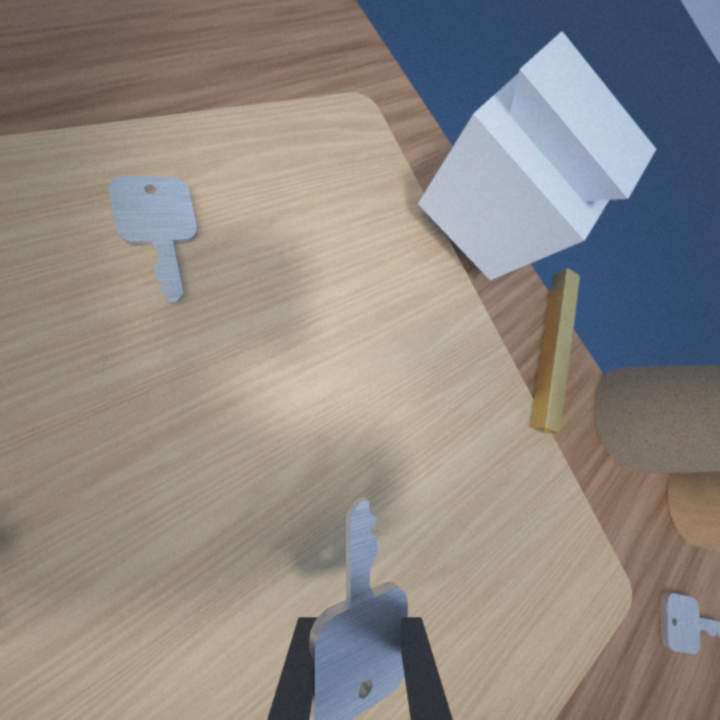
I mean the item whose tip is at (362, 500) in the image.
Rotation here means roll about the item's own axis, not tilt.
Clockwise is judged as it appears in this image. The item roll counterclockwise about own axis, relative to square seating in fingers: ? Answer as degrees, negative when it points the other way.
32

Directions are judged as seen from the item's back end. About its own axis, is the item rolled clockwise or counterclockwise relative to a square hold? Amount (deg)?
32° clockwise

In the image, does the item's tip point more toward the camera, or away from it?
toward

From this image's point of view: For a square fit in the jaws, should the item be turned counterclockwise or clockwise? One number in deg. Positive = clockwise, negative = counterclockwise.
32
